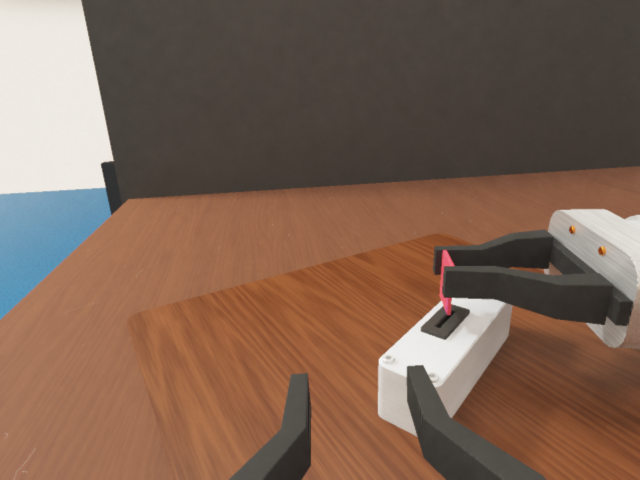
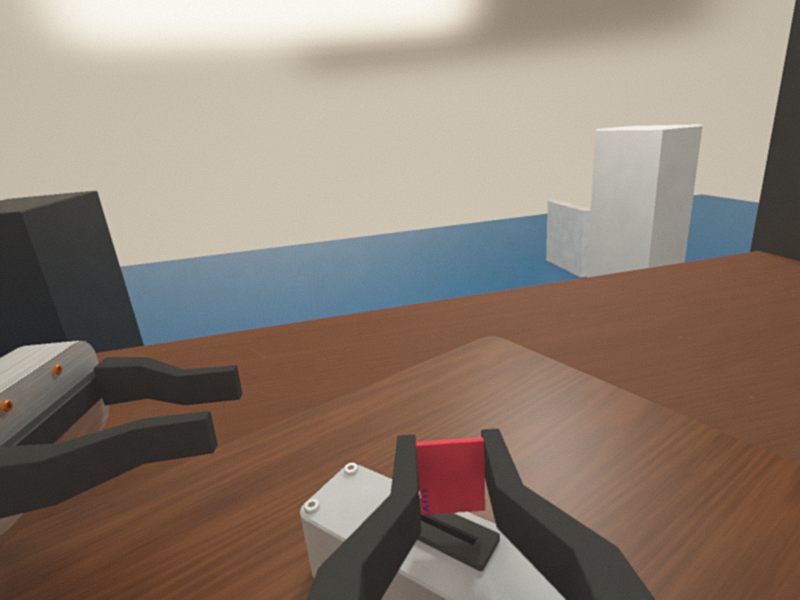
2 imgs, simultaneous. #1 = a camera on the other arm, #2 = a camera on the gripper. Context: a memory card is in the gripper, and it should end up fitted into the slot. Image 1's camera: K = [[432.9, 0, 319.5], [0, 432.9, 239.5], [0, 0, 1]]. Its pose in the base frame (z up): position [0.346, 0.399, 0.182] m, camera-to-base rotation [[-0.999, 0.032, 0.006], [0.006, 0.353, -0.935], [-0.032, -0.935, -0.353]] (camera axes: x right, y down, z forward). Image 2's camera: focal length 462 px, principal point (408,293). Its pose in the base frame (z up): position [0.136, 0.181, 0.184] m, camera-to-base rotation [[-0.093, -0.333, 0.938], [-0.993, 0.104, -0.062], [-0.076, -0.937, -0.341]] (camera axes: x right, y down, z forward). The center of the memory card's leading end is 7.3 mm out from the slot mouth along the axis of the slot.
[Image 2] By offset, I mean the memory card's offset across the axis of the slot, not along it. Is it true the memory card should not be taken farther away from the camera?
Yes
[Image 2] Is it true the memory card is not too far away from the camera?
No
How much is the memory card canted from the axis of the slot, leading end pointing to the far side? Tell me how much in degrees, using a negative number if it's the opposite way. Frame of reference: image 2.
0
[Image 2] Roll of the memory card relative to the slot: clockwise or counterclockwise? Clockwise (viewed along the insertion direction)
counterclockwise
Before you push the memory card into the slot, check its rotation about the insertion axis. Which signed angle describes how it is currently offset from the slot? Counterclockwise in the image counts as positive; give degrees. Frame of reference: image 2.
+35°
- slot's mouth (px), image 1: (446,318)
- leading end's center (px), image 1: (444,305)
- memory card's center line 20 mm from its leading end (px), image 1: (447,276)
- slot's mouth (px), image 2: (445,527)
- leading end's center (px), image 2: (453,511)
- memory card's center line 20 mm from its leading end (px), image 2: (451,468)
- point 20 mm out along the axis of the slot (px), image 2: (443,486)
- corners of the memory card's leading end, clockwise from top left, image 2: (421,511), (484,506), (485,511), (421,515)
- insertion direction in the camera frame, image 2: [0.08, 0.94, 0.34]
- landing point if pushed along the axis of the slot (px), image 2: (454,525)
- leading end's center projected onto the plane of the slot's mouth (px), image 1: (444,315)
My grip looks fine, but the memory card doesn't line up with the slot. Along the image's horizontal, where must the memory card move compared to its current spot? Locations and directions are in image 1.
To the right of it.
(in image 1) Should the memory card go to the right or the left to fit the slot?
It should go to the right.
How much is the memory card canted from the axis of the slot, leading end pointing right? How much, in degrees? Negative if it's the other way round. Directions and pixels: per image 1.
0
